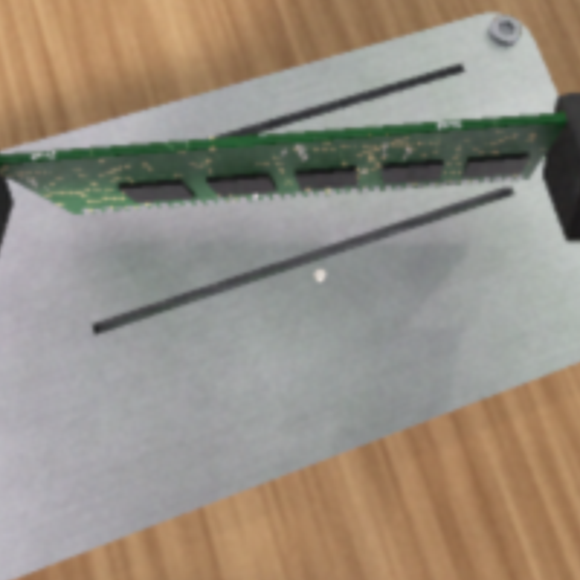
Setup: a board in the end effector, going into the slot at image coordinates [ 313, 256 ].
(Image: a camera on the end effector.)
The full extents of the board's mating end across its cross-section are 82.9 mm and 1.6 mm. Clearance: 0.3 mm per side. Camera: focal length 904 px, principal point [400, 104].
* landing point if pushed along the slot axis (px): [302, 206]

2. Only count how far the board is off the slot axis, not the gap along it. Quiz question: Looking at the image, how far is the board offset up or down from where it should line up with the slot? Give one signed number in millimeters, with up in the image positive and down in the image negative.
+9.5 mm
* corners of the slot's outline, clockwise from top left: [99, 321], [504, 186], [508, 196], [102, 332]

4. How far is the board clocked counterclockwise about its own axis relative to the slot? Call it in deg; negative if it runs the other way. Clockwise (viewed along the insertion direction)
-15

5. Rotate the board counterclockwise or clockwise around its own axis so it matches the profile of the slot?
counterclockwise

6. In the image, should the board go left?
No

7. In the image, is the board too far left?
Yes
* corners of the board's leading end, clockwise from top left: [85, 205], [517, 172], [518, 180], [85, 214]
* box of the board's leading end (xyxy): [85, 172, 518, 214]

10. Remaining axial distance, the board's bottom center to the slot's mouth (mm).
Unclear when looking along the axis: roughly 4 to 23 mm. A look from the side would help.

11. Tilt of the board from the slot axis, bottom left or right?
right
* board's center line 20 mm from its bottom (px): [291, 167]
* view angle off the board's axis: 13°

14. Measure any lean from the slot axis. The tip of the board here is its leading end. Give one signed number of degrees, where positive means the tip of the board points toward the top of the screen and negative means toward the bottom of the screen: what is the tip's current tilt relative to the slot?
3

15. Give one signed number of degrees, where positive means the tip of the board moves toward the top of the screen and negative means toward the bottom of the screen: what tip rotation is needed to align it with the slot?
-3
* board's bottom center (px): [303, 192]
